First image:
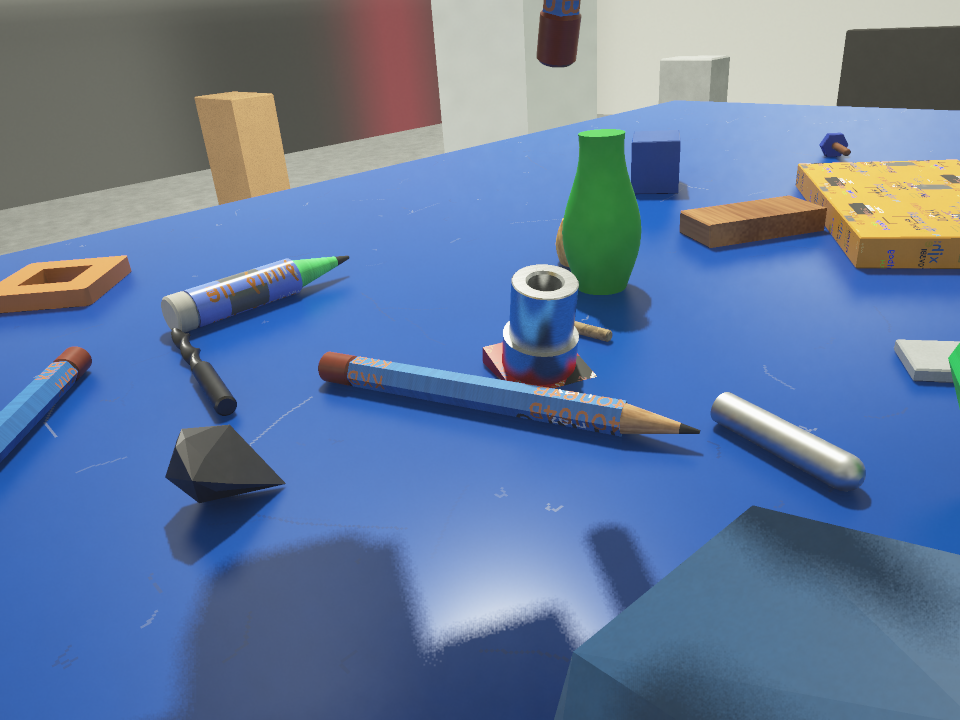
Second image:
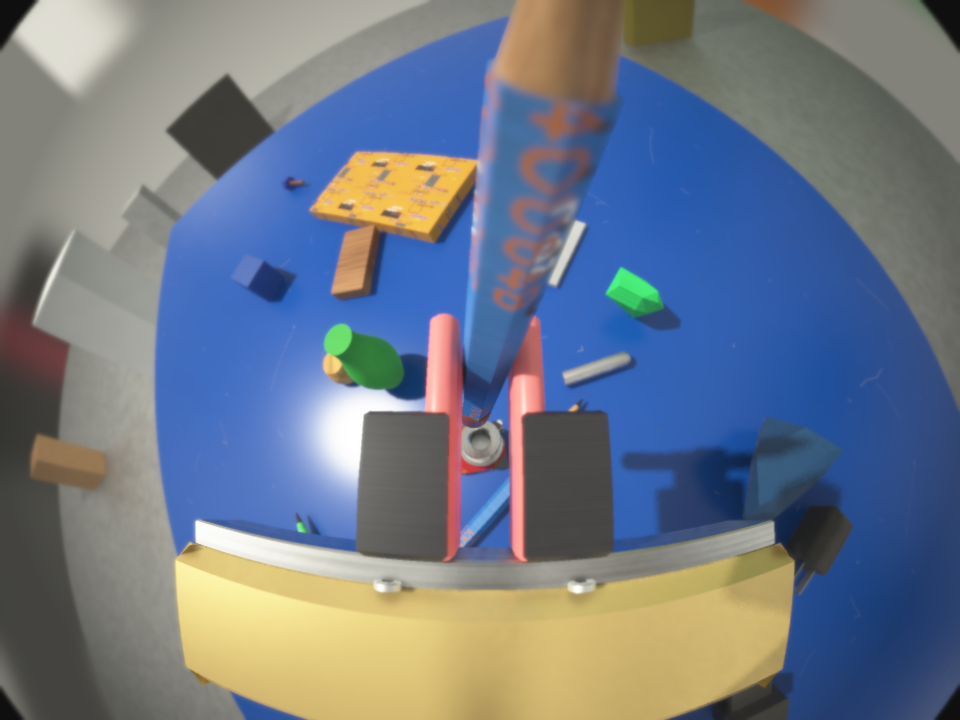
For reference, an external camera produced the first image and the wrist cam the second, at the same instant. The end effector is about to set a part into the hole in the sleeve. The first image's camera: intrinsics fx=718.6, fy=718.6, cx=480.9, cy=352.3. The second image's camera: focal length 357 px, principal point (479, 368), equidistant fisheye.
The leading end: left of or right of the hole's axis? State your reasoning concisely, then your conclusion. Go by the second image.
Leading end at (473, 413), hole at (480, 439)
Gap along the axis ≈ 68.2 mm
Pushed straight in, it lands at (477, 441)
Its miss has a component of 2.6 px left
Scale that way ≈ 1.89 px/mm
Offset = 2.6 / 1.89 = 1.4 mm
Answer: Left

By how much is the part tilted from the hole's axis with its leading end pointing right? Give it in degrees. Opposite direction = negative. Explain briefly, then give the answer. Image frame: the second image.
Leading end at (473, 413)
50 mm back along its center line: (486, 361)
If it were straight, that would be at (466, 361)
The difference has a component of 20.3 px right
At about 4.73 px/mm, that's 20.3 / 4.73 = 4.3 mm
Its rear end leans asin(4.3 / 50) = 5° that way, so its leading end points left
Answer: -5

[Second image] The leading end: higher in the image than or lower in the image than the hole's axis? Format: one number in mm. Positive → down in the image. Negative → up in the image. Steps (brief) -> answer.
Leading end at (473, 413), hole at (480, 439)
Gap along the axis ≈ 68.2 mm
Pushed straight in, it lands at (477, 441)
Its miss has a component of 2.6 px down in the image
Scale that way ≈ 1.85 px/mm
Offset = 2.6 / 1.85 = 1.4 mm
Answer: 1.4
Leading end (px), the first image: (555, 61)
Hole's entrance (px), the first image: (545, 280)
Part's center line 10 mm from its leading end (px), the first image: (559, 22)
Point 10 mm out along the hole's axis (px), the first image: (547, 253)
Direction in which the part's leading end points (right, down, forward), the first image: [-0.04, 0.74, 0.67]
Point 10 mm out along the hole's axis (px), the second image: (479, 436)
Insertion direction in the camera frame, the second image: [0.02, 0.34, 0.94]
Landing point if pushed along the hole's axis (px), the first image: (539, 279)
